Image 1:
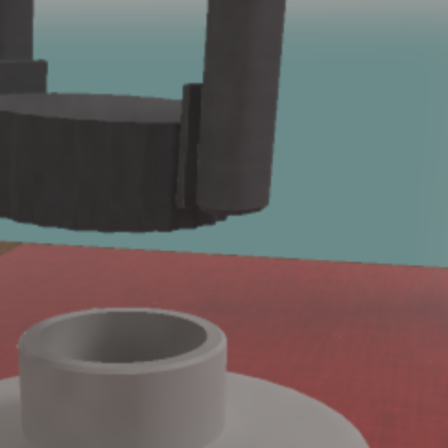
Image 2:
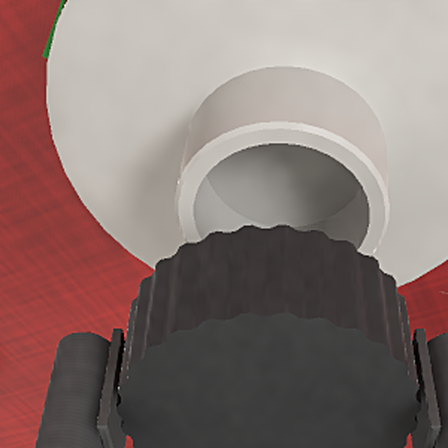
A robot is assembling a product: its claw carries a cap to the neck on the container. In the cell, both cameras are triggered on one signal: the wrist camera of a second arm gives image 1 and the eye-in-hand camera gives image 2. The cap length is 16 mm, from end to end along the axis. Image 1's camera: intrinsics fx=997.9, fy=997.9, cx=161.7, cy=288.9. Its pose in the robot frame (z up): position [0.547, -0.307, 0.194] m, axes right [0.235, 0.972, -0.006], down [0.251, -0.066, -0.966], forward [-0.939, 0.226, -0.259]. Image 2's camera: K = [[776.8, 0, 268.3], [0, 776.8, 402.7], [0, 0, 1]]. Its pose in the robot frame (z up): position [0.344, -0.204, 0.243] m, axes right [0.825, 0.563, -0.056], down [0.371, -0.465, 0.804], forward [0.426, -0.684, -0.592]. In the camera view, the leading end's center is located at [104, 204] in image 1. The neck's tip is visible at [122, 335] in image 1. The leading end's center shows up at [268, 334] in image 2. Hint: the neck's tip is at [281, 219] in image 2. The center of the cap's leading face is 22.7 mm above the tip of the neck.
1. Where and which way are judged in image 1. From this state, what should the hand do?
Swing the cap's back end 3° left, pivoting on its leading end. Move the cap 0.3 cm right and 0.1 cm away from the camera. Then push it straight on.
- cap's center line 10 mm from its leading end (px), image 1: [107, 142]
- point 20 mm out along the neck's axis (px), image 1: [120, 218]
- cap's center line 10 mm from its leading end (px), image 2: [268, 386]
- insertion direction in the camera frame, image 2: [0.06, -0.80, 0.59]
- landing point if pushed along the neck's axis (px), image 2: [276, 232]
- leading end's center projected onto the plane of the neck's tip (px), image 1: [107, 337]
